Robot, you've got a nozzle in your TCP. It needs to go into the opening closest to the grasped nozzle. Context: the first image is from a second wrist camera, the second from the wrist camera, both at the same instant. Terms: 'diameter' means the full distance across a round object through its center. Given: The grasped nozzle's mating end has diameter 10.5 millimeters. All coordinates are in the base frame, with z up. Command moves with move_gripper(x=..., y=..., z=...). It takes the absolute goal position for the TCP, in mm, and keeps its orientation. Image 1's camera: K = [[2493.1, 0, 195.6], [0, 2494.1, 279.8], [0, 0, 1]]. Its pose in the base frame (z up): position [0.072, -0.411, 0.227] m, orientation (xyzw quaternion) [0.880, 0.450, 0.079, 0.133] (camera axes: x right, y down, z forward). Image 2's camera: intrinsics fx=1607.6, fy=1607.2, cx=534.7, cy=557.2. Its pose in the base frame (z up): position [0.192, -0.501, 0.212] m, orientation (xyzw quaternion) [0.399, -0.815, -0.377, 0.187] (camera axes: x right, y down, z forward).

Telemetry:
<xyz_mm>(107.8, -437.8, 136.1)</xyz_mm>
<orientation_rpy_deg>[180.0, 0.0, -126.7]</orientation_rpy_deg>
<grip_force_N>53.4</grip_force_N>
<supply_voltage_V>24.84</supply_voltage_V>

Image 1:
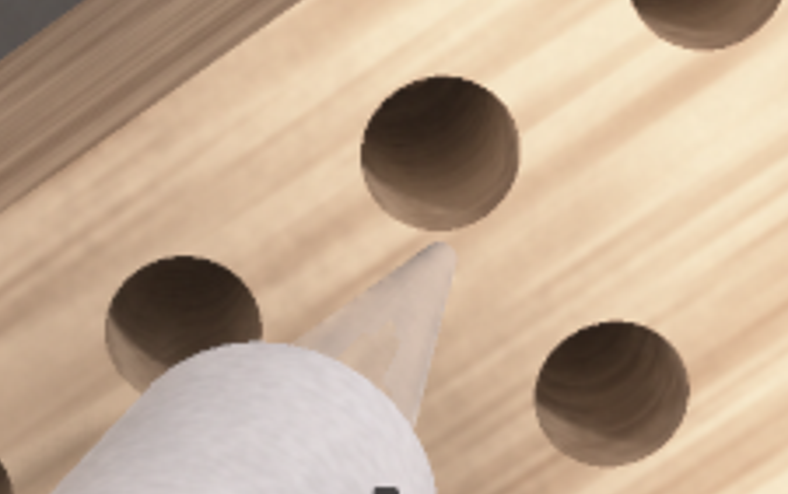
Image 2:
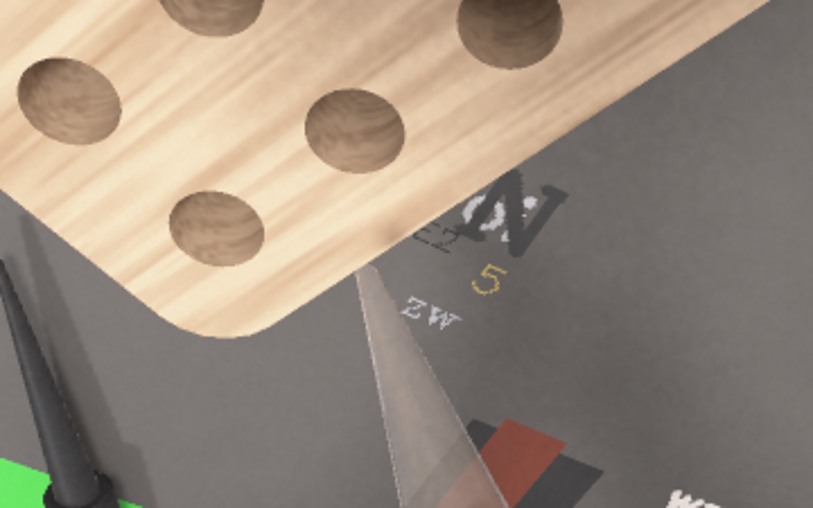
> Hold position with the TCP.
move_gripper(x=107.8, y=-437.8, z=136.1)

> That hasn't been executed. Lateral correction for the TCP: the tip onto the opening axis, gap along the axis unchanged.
move_gripper(x=109.4, y=-435.5, z=136.1)
